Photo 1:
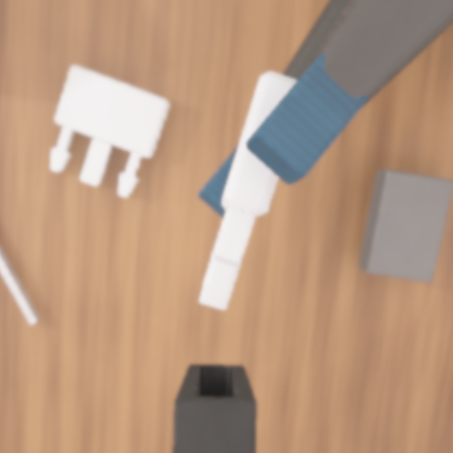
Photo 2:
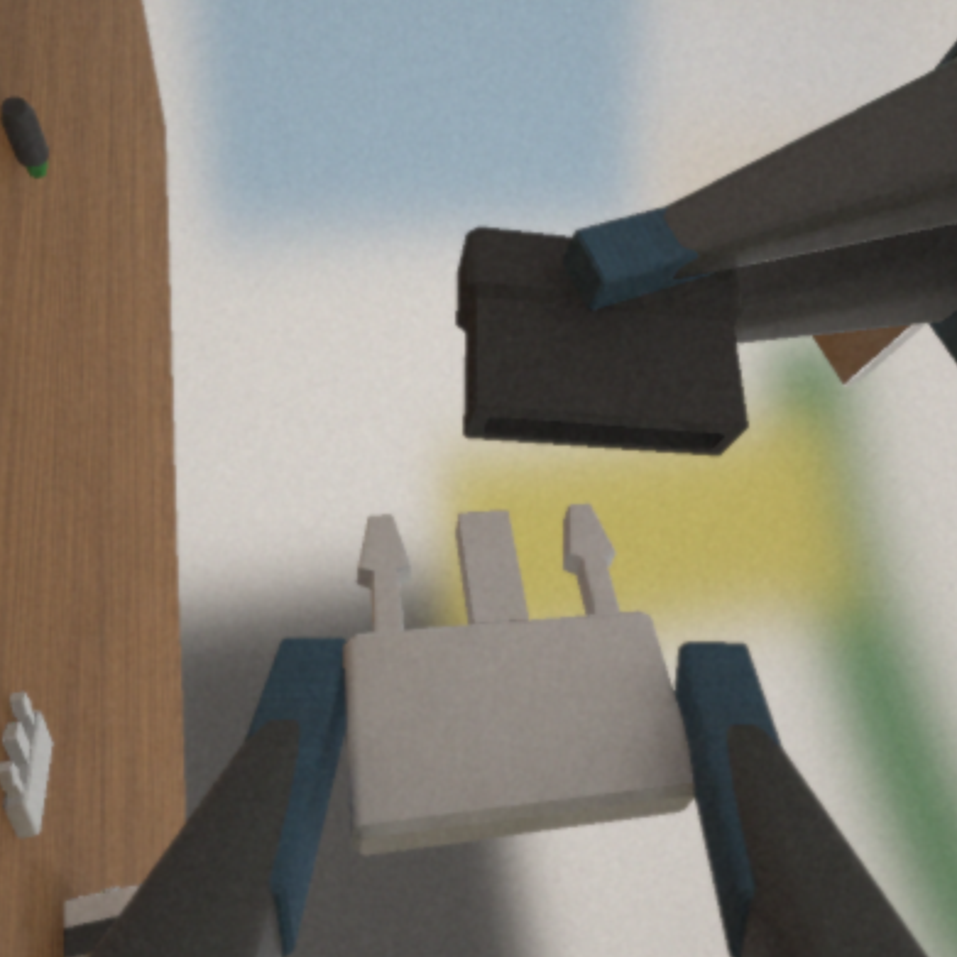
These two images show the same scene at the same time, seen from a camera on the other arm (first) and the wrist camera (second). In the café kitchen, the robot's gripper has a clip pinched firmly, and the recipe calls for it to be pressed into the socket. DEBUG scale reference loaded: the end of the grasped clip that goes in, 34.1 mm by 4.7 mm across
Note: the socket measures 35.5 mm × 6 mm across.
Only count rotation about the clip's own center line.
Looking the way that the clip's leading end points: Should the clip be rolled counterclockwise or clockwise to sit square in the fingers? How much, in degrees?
counterclockwise, 8°
